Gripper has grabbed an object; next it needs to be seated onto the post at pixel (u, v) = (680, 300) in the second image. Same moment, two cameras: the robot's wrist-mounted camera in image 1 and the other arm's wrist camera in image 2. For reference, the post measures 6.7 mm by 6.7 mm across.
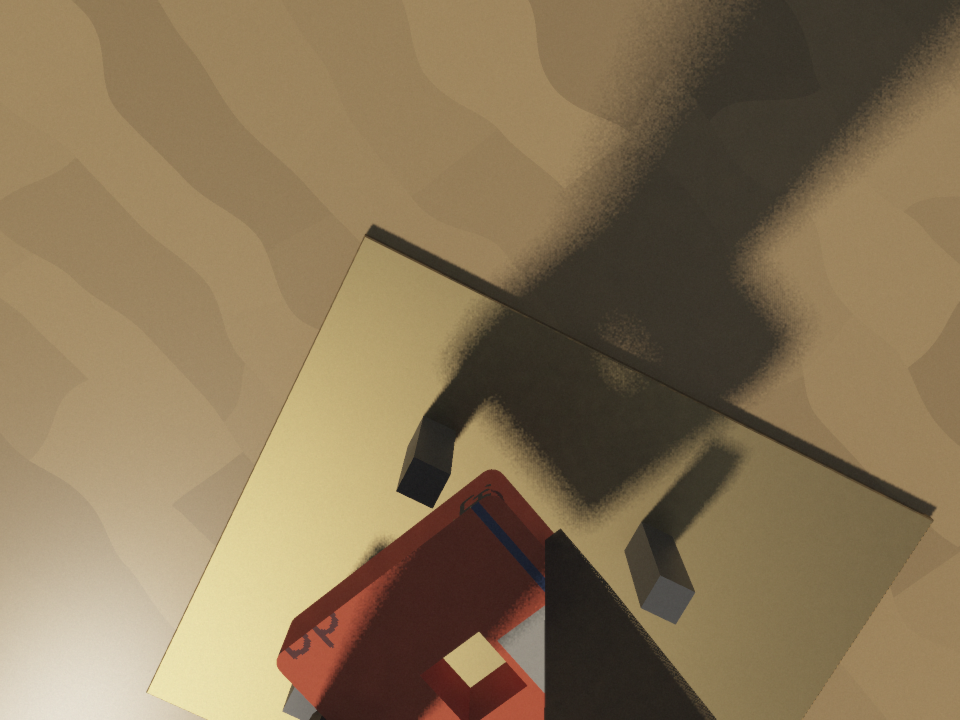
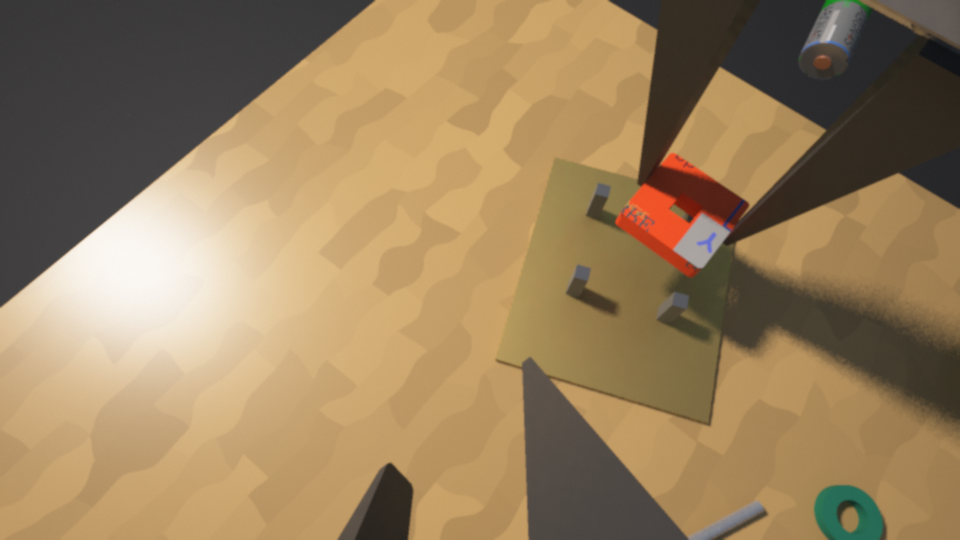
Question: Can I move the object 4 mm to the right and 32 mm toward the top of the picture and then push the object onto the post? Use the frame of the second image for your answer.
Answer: Not yet. That move goes the wrong way. Twist the object 24° anticlockwise, as seen from its back end. Shift the object 4 mm to the right and 32 mm toward the bottom of the picture. Then slide it straight on.
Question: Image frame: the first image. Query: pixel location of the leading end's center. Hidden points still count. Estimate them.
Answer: (475,642)
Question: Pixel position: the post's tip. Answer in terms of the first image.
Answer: (668,600)
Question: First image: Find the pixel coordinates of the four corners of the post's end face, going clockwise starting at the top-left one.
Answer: (660,575), (695,592), (675,624), (640,608)
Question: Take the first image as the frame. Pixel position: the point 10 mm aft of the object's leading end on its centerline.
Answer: (473,678)
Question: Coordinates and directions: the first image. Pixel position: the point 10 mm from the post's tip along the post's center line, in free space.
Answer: (678,629)
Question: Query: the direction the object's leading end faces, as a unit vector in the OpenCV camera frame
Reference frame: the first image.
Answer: [0.02, -0.24, 0.97]
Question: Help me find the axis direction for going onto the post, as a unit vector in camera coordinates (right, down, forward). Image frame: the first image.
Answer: [0.02, -0.24, 0.97]
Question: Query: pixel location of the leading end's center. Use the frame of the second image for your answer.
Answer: (677,219)
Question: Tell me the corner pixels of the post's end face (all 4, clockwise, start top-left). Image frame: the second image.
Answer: (674,291), (689,295), (686,309), (672,305)
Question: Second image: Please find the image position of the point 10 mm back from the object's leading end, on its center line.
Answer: (685,208)
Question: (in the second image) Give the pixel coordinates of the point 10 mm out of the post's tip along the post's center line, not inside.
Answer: (688,293)
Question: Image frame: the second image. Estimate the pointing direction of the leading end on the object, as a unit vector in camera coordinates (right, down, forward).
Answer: [-0.02, 0.37, 0.93]
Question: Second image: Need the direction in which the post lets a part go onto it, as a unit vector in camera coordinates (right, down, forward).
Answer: [-0.02, 0.37, 0.93]
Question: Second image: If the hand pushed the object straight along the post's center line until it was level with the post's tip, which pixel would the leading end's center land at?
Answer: (663,236)
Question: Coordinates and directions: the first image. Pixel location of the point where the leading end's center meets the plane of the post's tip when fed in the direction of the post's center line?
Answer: (477,588)
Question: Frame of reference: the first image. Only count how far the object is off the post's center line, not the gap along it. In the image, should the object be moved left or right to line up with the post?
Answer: Right
